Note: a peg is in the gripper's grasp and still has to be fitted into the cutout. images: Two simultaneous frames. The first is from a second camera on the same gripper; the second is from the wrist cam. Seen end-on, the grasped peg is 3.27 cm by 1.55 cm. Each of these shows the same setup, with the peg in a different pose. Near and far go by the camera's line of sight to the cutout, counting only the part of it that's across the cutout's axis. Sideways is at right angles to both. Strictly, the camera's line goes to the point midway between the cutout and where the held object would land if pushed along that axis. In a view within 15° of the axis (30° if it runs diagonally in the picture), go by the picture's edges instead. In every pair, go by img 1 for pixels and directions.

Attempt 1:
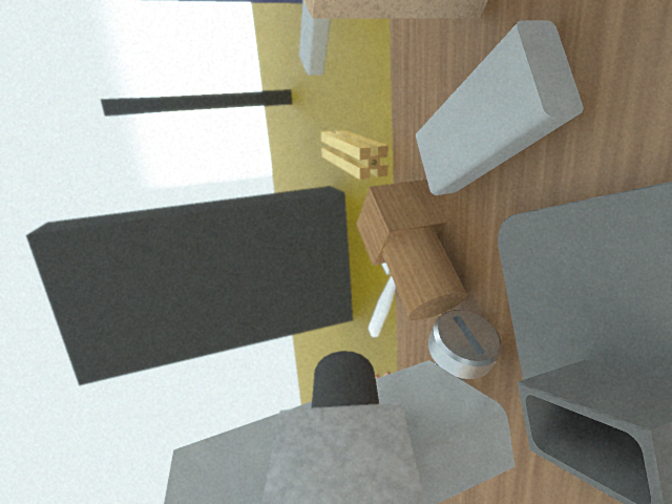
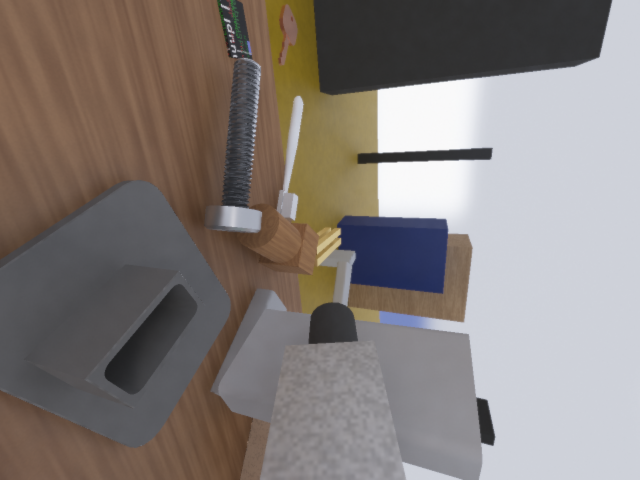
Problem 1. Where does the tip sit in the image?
[463, 407]

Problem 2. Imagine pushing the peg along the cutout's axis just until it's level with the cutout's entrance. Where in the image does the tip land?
[548, 378]

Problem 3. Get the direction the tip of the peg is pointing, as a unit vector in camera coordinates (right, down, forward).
[0.93, -0.22, 0.28]

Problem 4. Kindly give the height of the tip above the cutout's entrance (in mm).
27.6

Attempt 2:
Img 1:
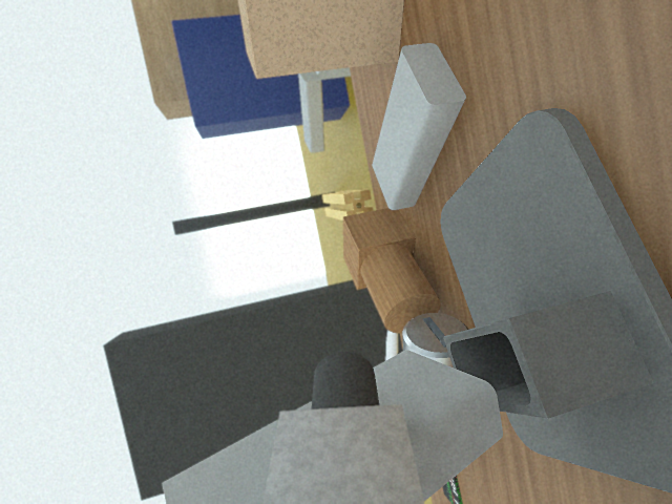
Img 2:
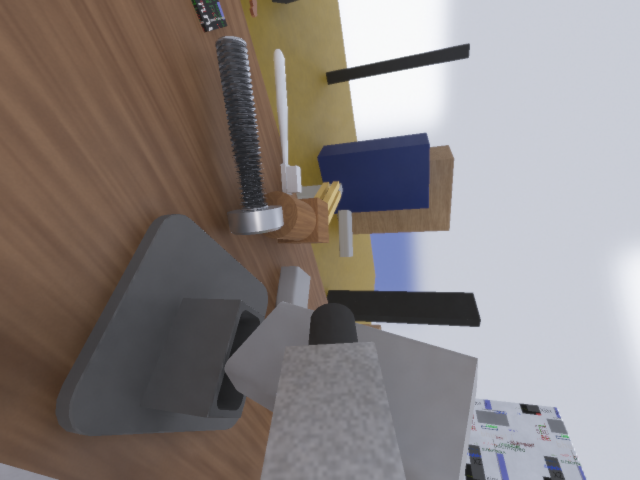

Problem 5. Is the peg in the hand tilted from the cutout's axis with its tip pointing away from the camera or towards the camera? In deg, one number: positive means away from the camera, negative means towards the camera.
14

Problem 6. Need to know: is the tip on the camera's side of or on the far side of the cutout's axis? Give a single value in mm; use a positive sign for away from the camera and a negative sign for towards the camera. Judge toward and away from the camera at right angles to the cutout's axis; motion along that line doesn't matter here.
5.8

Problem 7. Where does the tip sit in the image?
[447, 389]

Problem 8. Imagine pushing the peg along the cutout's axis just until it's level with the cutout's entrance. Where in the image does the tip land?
[477, 380]

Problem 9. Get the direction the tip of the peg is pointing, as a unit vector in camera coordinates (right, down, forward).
[0.83, -0.29, 0.48]

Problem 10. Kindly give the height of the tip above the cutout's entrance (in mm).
9.3

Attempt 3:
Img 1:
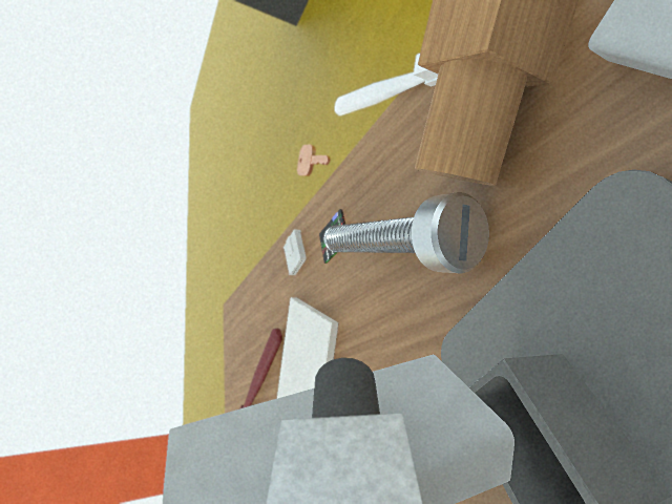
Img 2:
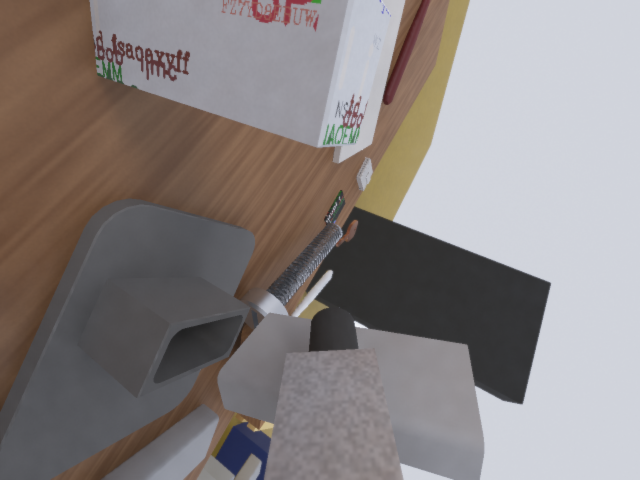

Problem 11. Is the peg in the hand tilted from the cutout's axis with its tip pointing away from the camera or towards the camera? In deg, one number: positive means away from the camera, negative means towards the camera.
-19

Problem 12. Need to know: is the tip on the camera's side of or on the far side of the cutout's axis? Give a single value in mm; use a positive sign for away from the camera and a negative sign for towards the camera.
2.1

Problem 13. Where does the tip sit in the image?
[465, 410]

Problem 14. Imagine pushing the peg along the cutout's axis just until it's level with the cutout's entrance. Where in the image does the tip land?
[495, 405]

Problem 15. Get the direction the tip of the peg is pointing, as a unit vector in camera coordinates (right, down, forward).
[0.94, -0.17, 0.28]

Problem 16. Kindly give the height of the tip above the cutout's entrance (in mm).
11.8
